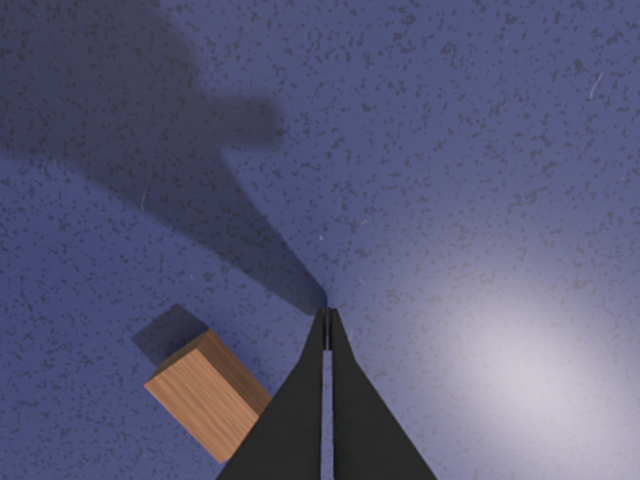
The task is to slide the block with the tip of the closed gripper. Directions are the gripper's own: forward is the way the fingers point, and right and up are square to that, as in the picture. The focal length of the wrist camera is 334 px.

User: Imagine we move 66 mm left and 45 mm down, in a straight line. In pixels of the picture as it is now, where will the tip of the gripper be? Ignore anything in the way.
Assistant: [175, 413]

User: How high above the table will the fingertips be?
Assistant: 5 mm

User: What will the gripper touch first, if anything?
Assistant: The block
